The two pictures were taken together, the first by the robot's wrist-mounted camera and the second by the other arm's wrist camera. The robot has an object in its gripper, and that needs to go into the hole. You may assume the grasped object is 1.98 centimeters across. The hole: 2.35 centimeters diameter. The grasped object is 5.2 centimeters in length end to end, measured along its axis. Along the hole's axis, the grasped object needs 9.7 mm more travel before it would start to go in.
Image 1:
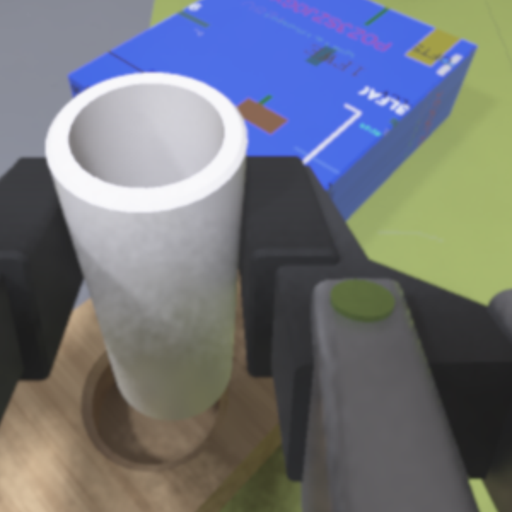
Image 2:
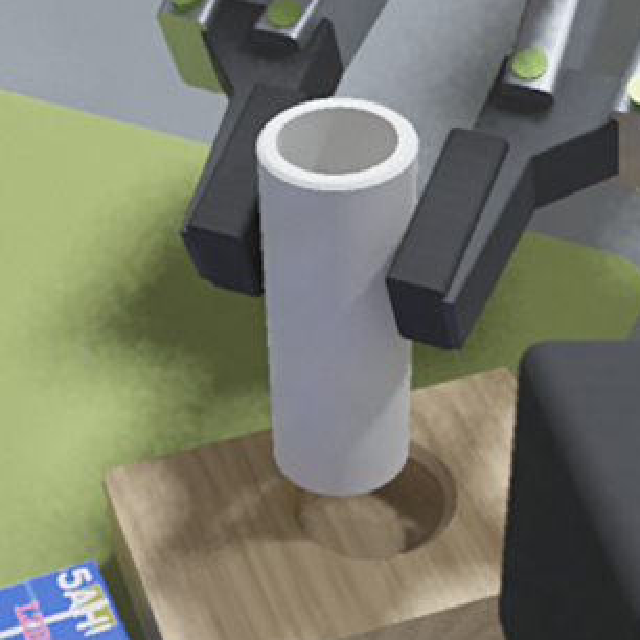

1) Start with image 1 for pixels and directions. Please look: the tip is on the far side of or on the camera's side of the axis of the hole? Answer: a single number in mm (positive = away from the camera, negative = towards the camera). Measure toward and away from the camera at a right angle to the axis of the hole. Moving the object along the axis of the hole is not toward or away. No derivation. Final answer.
0.8
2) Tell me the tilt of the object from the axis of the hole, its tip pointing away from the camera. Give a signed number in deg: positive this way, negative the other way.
0
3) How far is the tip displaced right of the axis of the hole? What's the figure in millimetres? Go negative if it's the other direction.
4.1
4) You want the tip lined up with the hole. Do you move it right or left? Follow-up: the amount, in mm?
Left, 4.1 mm
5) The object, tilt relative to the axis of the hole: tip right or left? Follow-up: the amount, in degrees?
0°
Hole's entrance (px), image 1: (155, 394)
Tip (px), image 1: (173, 362)
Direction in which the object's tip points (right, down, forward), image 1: [-0.02, 0.63, 0.78]
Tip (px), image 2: (340, 447)
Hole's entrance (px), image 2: (368, 494)
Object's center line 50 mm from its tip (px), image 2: (337, 156)
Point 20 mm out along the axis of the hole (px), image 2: (369, 396)
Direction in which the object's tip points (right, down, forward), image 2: [0.05, 0.69, 0.72]
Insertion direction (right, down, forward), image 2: [0.05, 0.68, 0.73]
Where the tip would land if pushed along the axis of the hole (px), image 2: (341, 493)
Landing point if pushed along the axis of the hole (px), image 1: (176, 386)
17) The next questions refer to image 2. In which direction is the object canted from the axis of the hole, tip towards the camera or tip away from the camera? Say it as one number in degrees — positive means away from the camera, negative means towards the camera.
-1
